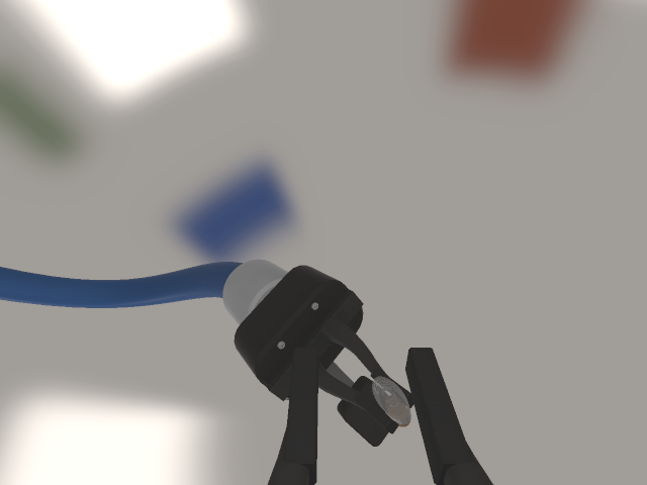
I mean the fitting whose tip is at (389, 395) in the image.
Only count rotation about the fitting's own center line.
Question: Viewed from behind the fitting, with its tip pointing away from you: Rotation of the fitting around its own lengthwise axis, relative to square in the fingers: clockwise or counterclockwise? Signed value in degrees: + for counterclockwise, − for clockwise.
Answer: 11
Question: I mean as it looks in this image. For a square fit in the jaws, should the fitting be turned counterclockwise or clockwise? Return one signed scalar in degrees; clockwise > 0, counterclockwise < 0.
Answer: -11
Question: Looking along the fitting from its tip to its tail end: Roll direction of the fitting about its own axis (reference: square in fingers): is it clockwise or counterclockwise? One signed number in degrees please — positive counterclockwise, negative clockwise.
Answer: -11
